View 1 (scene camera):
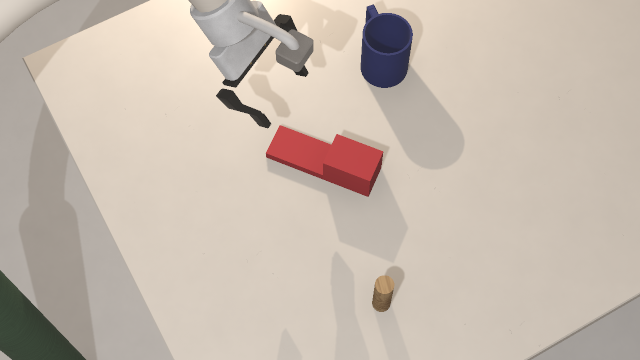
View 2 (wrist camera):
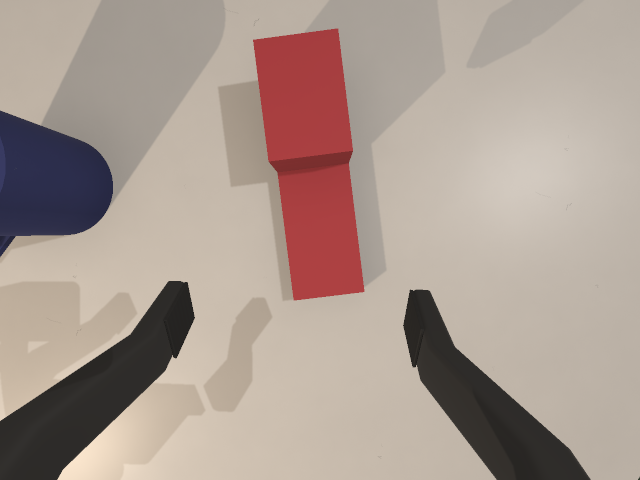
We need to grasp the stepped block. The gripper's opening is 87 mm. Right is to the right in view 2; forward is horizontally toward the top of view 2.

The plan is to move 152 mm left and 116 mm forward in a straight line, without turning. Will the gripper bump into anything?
No
